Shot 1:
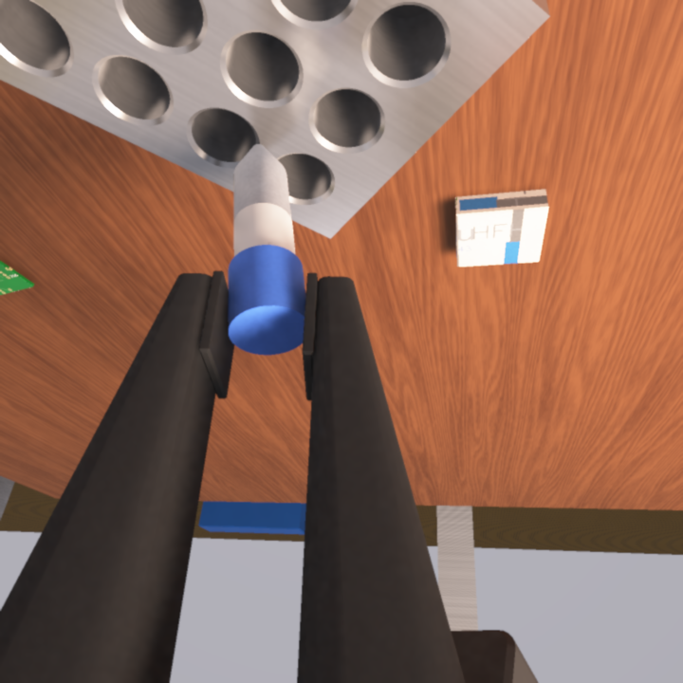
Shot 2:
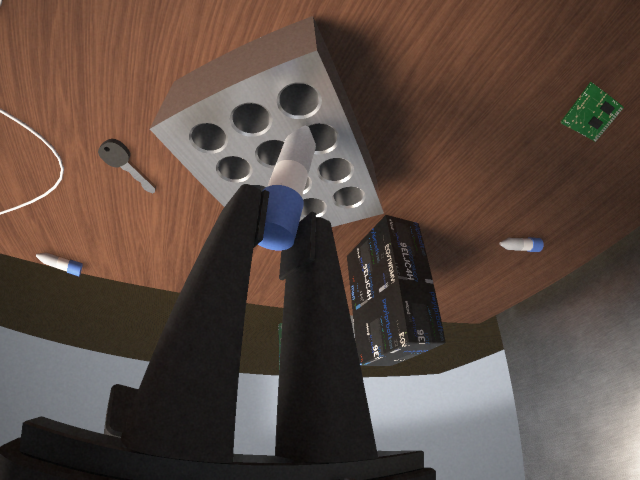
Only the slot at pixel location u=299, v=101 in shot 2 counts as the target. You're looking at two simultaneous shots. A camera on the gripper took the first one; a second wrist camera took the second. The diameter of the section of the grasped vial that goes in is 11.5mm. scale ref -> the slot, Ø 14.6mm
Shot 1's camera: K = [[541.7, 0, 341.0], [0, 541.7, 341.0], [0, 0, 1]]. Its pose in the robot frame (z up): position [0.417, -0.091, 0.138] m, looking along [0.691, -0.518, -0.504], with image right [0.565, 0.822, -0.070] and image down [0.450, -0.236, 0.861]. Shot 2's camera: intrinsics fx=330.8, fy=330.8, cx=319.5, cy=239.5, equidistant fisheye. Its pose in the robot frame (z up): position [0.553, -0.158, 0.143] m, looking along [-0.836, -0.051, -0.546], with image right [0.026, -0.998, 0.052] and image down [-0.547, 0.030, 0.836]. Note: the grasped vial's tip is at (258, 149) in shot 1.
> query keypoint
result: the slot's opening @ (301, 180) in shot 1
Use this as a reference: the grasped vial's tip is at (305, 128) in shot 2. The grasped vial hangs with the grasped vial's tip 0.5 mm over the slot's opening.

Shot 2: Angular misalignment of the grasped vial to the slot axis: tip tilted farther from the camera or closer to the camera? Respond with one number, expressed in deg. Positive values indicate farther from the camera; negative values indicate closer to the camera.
+2
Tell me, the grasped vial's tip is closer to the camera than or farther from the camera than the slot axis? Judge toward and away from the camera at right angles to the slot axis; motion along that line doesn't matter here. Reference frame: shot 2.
farther
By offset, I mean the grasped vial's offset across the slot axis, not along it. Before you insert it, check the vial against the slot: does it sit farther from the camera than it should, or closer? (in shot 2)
Farther
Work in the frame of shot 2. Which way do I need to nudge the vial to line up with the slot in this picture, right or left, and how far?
Left, 2.2 mm
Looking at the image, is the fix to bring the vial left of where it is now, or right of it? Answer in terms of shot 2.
The fix is to bring it left.
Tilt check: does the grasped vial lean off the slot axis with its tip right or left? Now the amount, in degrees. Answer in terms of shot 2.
right, 12°
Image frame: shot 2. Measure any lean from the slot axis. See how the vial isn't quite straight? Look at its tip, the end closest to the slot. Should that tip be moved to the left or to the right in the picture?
Left
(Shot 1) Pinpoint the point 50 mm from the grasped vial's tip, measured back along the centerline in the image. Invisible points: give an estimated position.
(268, 320)
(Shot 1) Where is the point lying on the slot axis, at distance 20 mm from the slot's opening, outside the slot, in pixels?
(291, 243)
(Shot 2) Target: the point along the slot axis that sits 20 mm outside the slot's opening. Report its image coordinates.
(299, 134)
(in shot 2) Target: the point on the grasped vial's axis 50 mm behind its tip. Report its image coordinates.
(272, 229)
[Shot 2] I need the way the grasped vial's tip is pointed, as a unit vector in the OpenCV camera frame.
[0.16, -0.81, 0.57]
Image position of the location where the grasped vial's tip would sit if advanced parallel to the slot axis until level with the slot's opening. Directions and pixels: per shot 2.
(305, 127)
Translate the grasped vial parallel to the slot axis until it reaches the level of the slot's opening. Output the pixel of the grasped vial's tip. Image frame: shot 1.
(259, 148)
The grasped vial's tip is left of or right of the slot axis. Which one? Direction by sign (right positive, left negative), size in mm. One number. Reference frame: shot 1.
-11.0
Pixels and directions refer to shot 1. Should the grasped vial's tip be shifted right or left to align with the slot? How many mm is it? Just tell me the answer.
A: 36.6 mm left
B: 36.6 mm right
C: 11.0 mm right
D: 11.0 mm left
C
